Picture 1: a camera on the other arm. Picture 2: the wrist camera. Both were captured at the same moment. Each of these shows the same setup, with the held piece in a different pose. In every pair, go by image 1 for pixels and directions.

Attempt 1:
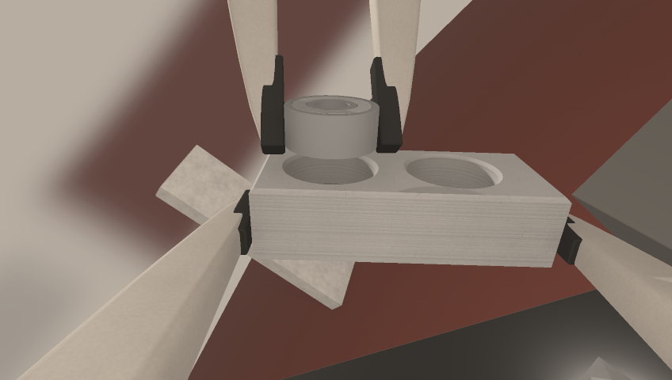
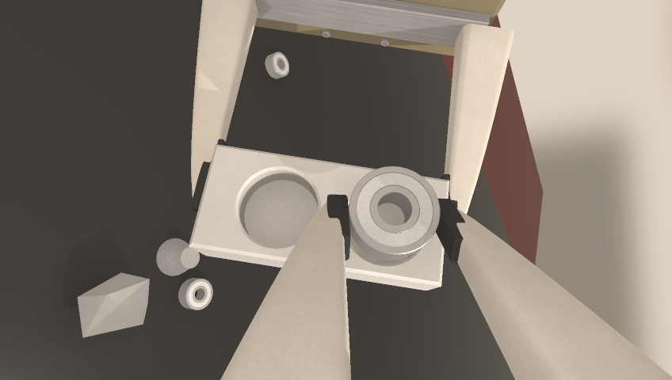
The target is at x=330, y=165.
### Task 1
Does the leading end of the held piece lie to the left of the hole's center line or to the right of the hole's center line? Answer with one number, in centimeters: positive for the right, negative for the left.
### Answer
0.00
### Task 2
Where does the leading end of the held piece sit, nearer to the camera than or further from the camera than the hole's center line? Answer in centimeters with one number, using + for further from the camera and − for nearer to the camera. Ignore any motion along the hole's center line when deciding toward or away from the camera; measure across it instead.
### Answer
0.00
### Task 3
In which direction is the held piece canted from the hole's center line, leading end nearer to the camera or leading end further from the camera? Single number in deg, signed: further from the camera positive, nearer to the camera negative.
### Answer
0
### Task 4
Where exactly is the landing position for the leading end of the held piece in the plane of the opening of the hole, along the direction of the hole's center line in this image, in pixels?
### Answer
x=330, y=165

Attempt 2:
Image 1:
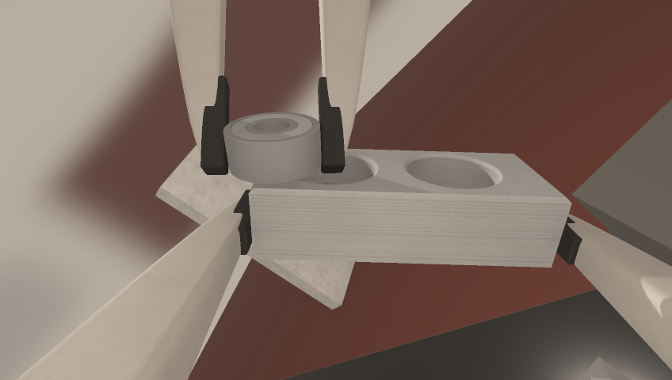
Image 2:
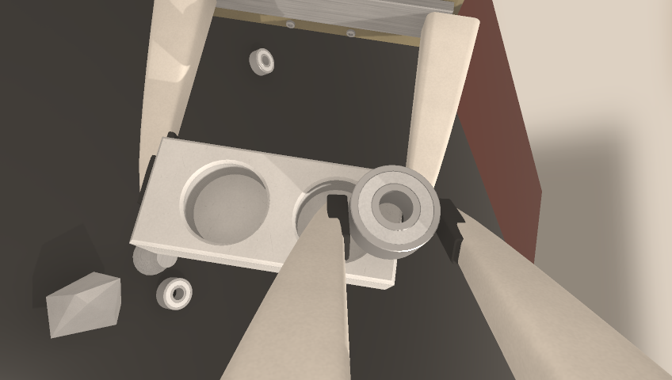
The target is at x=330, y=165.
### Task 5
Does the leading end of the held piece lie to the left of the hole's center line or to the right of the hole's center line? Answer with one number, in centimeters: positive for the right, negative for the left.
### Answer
-1.96
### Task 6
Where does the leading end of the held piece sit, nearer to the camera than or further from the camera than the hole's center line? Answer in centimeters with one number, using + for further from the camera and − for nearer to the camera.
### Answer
-0.14
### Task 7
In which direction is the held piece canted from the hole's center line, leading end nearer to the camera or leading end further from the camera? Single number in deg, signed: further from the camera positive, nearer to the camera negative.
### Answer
3
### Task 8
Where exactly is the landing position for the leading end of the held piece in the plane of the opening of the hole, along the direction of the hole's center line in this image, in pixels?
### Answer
x=276, y=167

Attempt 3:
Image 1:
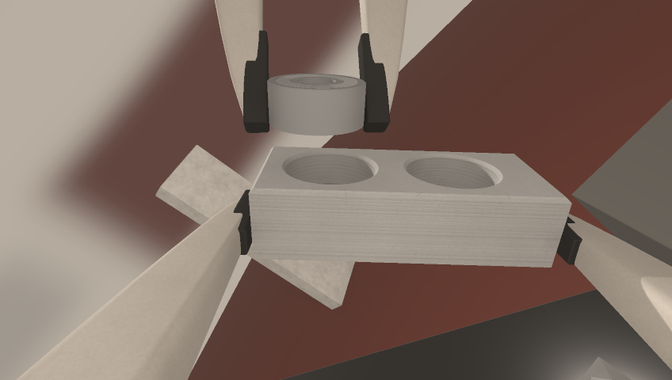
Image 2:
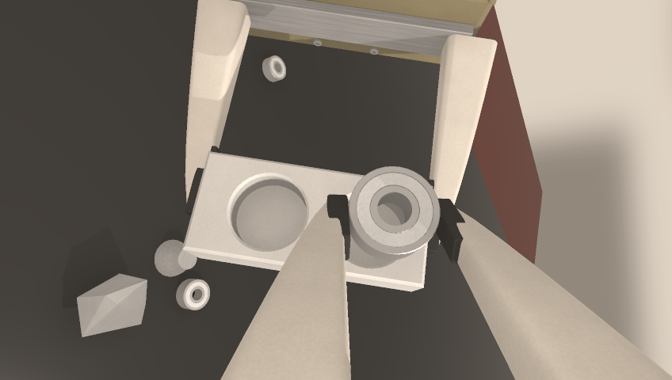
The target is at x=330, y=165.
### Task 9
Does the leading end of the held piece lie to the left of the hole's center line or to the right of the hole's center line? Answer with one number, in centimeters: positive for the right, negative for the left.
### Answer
-0.51
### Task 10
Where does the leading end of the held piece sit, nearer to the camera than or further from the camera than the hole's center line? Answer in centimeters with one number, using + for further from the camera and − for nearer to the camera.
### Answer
-0.06
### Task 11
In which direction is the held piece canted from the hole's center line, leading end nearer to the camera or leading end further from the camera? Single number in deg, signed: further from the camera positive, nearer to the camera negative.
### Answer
0
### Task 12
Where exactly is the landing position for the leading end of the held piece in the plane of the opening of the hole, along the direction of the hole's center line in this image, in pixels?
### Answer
x=316, y=165

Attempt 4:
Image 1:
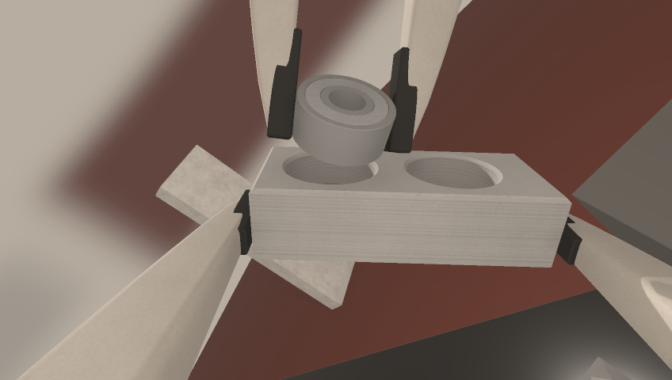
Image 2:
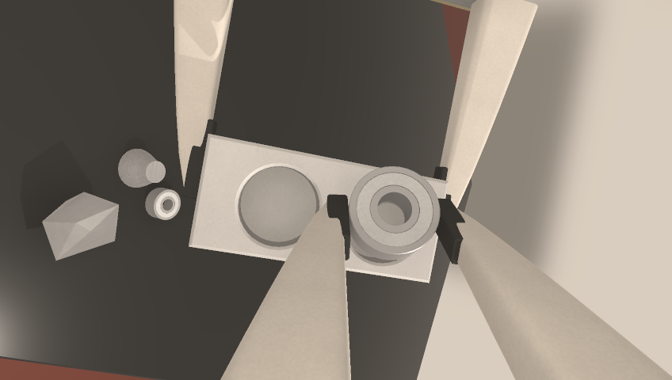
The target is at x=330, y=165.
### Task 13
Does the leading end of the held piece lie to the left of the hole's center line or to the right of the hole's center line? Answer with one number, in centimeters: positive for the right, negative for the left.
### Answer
0.26
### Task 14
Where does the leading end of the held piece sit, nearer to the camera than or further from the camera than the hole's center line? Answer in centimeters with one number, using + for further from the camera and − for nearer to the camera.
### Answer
-0.38
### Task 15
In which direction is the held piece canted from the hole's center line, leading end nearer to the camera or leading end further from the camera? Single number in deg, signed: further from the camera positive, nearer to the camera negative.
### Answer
18
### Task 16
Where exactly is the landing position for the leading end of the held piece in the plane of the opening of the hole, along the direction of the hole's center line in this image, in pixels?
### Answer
x=337, y=169

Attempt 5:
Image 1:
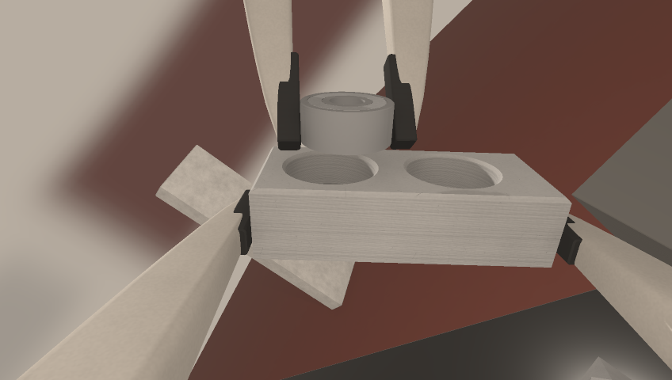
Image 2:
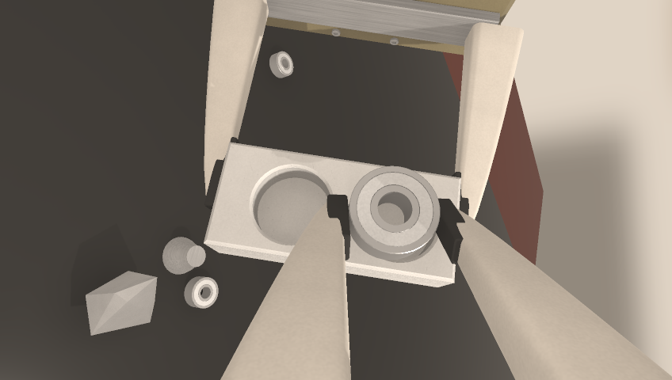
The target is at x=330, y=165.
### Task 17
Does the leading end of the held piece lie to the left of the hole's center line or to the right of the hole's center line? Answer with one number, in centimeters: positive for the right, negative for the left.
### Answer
0.53
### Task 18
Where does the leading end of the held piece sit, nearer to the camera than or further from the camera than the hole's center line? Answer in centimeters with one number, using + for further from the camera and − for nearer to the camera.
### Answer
0.23
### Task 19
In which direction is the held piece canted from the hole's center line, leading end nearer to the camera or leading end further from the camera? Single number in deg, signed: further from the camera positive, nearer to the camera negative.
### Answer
1
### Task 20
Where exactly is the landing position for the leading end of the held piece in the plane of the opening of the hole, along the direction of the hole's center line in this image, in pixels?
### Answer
x=344, y=163

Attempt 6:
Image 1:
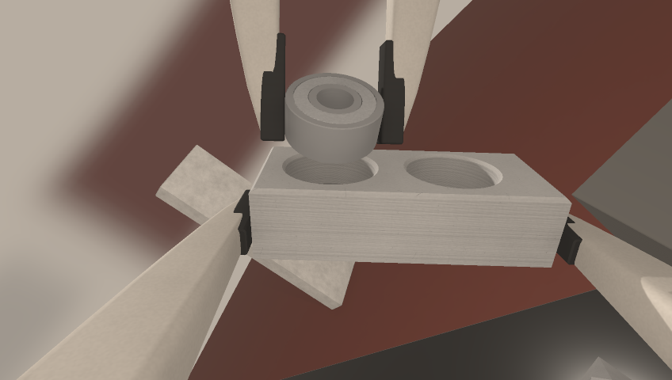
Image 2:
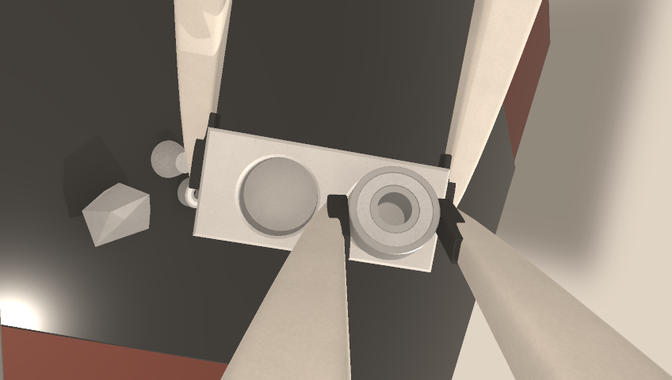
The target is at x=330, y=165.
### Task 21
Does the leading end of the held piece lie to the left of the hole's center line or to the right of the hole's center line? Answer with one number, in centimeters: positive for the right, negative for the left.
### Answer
0.00
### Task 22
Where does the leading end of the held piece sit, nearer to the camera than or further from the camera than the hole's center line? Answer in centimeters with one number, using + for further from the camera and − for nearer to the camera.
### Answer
0.00
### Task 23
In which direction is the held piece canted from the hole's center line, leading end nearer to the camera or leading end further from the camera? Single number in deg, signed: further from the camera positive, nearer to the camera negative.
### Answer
21
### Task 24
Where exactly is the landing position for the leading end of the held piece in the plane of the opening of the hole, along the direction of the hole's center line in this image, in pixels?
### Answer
x=330, y=165
